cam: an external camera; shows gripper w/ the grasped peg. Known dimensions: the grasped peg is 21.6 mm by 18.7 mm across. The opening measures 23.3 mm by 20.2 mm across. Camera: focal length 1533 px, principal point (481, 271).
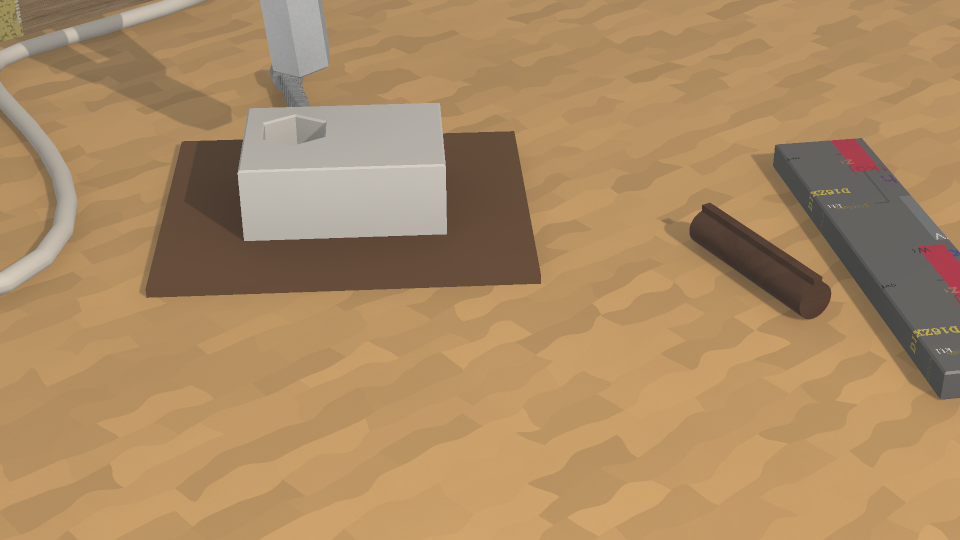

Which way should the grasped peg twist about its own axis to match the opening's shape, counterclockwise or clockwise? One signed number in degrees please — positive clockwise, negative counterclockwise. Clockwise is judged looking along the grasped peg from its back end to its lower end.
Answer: -2
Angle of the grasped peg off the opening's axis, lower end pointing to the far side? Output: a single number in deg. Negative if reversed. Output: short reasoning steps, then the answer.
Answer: If it were straight, the grasped peg would be seen about 67° from end-on
It's seen about 58° from end-on
Its back end leans 67 - 58 = 9° to the near side, so its lower end points to the far side
So: +9
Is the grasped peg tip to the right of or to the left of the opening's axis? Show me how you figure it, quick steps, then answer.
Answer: Lower end at (302, 62), opening at (293, 129)
Gap along the axis ≈ 16.3 mm
Pushed straight in, it lands at (305, 106)
Its miss has a component of 13.0 px right
Scale that way ≈ 2.96 px/mm
Offset = 13.0 / 2.96 = 4.4 mm
So: right
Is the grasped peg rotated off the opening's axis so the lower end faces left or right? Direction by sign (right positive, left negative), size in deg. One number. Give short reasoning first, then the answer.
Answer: Lower end at (302, 62)
20 mm back along its center line: (293, 11)
If it were straight, that would be at (298, 6)
The difference has a component of 5.3 px left
At about 3.03 px/mm, that's 5.3 / 3.03 = 1.7 mm
Its back end leans asin(1.7 / 20) = 5° that way, so its lower end points right
So: +5
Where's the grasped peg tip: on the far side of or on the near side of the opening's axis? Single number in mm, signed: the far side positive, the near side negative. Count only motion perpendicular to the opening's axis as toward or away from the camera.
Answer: +18.2
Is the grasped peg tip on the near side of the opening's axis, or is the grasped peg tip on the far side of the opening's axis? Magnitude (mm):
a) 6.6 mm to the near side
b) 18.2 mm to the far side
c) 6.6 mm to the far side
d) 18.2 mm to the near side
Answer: b
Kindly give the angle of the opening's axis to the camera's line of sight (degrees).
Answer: 65°
